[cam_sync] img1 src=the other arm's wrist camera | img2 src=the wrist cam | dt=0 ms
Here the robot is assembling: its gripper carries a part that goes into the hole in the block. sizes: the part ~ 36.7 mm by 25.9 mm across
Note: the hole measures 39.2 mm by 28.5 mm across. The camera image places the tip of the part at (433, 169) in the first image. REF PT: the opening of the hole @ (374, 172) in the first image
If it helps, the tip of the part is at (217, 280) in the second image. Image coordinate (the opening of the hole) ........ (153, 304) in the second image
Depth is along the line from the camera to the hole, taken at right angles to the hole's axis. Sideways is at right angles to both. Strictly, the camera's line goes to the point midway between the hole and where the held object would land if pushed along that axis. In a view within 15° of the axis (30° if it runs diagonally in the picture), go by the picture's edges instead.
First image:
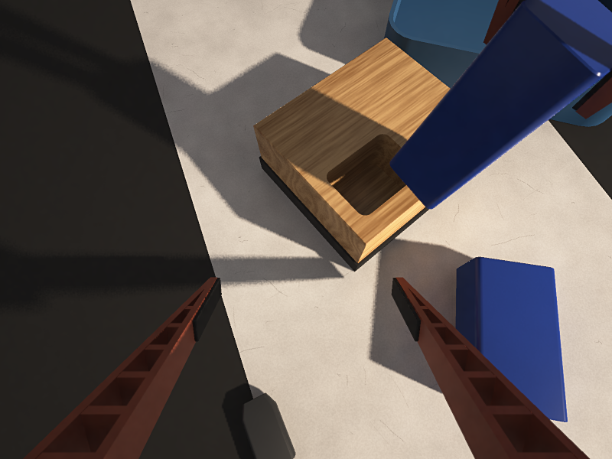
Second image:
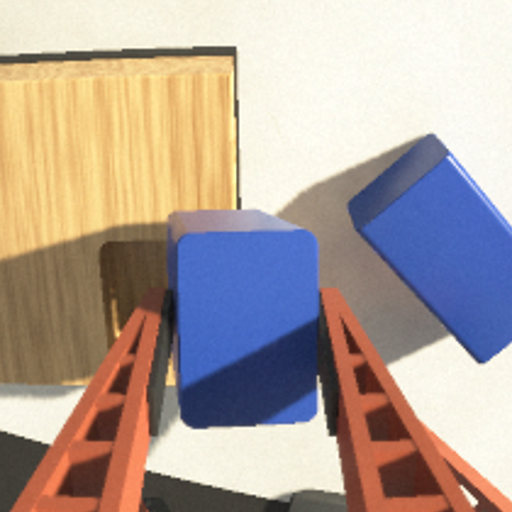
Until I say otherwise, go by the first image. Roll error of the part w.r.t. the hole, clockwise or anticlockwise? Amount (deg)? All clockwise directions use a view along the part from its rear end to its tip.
1 degree clockwise
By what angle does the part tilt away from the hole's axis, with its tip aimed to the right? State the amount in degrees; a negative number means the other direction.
-13
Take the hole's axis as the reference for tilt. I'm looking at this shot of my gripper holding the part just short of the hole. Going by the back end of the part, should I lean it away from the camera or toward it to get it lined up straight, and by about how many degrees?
Toward the camera, 12°
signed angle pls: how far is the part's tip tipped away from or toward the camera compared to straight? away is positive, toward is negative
-12°
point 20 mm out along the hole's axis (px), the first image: (382, 147)
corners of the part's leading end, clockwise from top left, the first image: (387, 163), (437, 133), (475, 175), (428, 210)
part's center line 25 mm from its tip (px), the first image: (475, 129)
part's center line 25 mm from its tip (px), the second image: (227, 295)
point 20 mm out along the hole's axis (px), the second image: (145, 339)
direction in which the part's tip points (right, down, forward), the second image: [-0.12, -0.03, 0.99]
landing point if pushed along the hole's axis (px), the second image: (219, 260)
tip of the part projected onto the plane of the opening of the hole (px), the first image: (424, 184)
